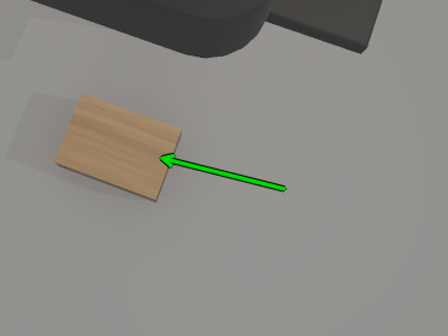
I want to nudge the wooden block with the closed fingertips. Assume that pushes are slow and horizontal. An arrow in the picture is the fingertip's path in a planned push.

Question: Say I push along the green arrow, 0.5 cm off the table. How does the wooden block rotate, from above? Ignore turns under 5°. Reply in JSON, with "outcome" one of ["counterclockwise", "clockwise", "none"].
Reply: {"outcome": "none"}
